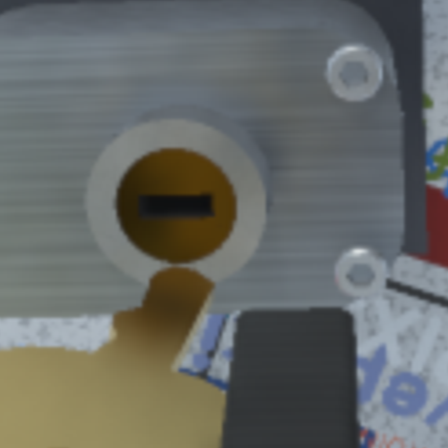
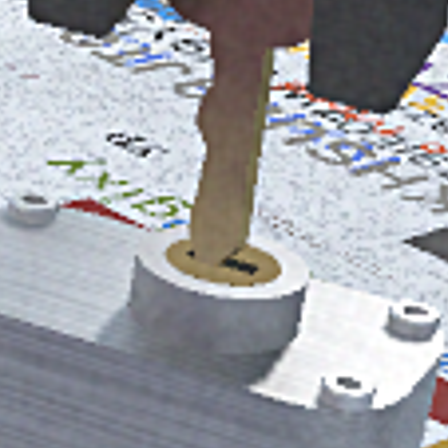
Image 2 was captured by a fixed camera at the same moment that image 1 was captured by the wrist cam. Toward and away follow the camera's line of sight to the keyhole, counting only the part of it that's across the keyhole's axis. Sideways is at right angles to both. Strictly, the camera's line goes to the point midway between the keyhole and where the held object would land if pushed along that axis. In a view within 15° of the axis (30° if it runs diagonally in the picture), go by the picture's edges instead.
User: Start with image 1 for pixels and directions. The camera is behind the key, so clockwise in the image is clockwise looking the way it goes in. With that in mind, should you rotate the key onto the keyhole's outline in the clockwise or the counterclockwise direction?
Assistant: Rotate it in the counterclockwise direction.

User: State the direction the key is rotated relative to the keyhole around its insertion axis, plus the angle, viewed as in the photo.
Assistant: clockwise, 13°

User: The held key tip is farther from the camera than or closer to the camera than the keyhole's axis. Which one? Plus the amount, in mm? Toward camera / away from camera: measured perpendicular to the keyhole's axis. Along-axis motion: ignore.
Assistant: 6.5 mm farther

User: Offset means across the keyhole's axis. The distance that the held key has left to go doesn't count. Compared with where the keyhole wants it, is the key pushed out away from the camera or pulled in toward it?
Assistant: Pushed out

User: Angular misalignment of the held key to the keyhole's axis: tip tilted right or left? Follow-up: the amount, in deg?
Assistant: 4 degrees right

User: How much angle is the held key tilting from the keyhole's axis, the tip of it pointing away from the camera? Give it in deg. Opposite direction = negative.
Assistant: +1

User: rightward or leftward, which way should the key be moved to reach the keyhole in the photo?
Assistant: leftward

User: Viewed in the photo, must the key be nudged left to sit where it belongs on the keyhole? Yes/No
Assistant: Yes
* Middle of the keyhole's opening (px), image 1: [176, 206]
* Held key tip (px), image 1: [183, 276]
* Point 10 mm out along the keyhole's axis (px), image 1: [161, 234]
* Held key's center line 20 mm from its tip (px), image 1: [142, 343]
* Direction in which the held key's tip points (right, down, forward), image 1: [0.09, -0.23, 0.97]
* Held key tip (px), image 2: [209, 261]
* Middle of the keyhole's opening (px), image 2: [223, 261]
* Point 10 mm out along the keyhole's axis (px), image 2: [237, 185]
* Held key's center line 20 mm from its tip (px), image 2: [232, 100]
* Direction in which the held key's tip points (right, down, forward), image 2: [-0.08, 0.89, 0.45]
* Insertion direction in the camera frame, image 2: [-0.11, 0.86, 0.50]
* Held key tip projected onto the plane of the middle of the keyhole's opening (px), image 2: [205, 283]
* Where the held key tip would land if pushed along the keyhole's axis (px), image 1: [186, 267]

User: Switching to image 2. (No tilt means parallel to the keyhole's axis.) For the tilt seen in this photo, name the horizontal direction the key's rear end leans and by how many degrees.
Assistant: Left, 2°

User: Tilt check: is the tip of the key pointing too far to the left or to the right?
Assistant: right
